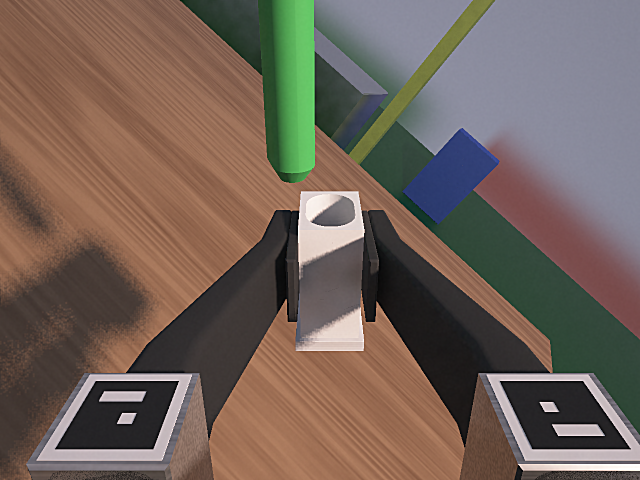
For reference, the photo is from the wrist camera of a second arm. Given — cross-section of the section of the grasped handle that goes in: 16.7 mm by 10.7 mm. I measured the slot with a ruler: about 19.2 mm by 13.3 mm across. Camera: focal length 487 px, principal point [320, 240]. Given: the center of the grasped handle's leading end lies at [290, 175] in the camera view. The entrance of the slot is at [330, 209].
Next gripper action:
Turn the grasped handle 17.4° clockwise, as seen from its tail end. Shift the grasped handle 10.4 mm right and 1.1 mm away from the camera. Then push it straight in.
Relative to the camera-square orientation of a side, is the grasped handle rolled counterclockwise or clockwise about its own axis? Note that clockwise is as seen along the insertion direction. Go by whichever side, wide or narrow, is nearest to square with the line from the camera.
Counterclockwise
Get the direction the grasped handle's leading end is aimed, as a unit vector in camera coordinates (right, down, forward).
[0.00, 0.86, 0.51]
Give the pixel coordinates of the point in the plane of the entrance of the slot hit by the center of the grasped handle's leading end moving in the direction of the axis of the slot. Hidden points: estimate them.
[292, 211]
